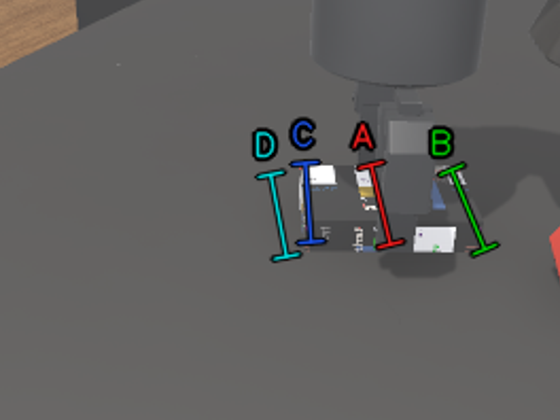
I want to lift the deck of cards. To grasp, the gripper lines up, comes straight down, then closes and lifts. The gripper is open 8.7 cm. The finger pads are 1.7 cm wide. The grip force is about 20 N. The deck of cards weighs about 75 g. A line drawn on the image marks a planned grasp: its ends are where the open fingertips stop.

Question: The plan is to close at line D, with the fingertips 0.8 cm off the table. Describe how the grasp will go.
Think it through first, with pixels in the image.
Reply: Open fingertips: [270, 174] and [286, 256]
Way in: clear.
Between the pads: nothing. They close 0.2 cm to the side of it.
Answer: The fingers miss it, and close on air.
